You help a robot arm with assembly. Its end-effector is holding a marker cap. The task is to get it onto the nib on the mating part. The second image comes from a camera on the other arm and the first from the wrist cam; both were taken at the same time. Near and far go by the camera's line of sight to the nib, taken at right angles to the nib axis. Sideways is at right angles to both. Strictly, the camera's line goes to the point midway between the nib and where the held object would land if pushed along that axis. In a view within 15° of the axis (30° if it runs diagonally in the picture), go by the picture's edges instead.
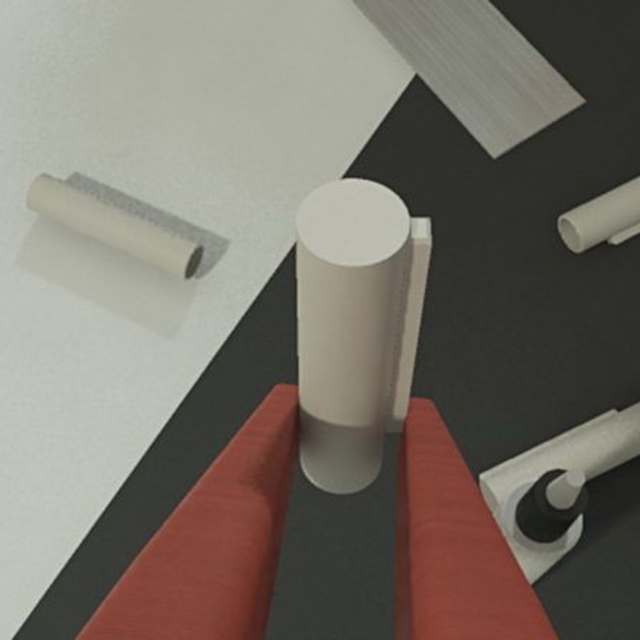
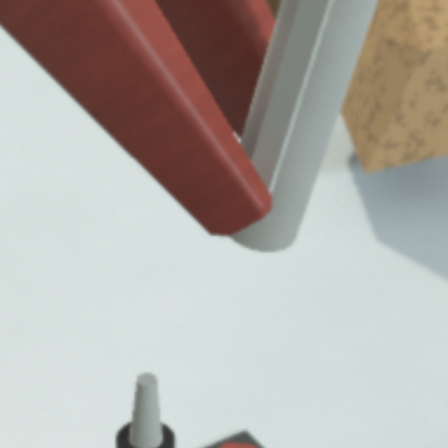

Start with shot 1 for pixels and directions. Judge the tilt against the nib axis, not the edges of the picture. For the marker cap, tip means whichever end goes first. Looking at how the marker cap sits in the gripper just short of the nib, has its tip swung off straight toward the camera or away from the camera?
Its tip has swung 10.7° toward the camera.
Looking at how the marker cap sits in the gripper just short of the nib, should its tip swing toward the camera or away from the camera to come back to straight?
Its tip should swing 10.7° away from the camera.
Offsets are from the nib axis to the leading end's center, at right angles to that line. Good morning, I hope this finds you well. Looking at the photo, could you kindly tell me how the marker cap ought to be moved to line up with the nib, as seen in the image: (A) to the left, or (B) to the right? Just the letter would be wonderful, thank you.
B
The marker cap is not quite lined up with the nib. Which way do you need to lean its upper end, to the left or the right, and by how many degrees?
To the right, 4.5°
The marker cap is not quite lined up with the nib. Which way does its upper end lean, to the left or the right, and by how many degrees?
To the left, 4.5°
